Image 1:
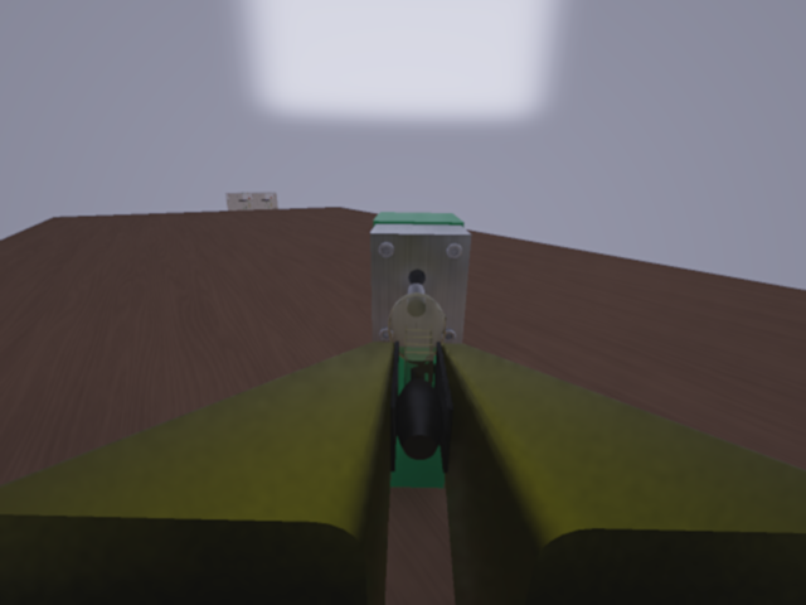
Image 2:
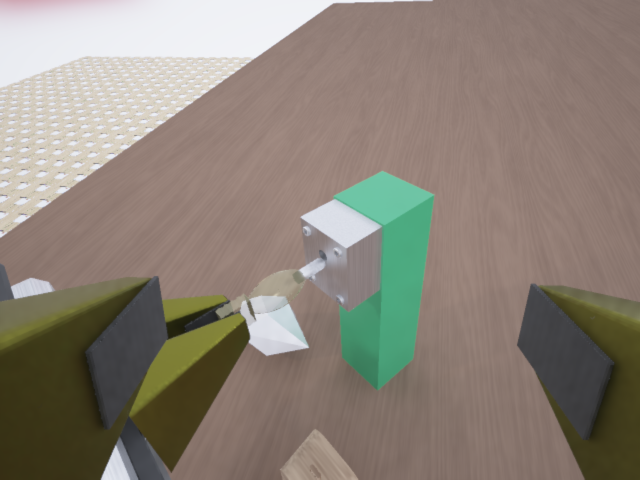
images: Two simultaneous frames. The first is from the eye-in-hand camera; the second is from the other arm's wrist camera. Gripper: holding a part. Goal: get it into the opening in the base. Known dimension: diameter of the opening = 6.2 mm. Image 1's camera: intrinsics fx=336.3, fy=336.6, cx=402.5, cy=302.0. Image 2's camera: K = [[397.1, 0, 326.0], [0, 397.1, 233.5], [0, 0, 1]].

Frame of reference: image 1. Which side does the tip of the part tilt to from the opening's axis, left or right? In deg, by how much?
Right, 1°
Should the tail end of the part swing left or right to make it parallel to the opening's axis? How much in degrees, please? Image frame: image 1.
Right, 1°
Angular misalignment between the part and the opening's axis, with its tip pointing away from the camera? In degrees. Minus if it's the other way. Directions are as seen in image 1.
-2
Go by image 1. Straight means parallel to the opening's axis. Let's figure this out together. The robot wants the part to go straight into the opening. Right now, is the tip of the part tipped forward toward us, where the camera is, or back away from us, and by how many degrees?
Forward toward us, 2 degrees.
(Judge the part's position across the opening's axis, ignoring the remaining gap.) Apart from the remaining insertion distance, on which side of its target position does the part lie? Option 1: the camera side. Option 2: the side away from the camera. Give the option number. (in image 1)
2
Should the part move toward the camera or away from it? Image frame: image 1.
toward
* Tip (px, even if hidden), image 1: (415, 289)
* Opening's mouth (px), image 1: (417, 277)
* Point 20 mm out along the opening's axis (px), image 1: (418, 296)
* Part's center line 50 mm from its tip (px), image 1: (417, 368)
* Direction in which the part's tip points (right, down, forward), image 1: [0.03, -0.38, 0.92]
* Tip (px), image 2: (322, 262)
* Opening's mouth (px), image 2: (322, 255)
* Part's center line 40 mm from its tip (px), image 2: (256, 303)
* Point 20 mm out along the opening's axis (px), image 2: (290, 274)
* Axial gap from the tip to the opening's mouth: 0.2 mm
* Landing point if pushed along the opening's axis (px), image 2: (323, 261)
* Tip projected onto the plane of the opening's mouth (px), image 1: (415, 289)
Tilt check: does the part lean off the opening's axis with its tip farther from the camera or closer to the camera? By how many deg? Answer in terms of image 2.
Closer, 2°
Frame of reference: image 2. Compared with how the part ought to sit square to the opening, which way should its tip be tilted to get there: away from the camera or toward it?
Away from the camera
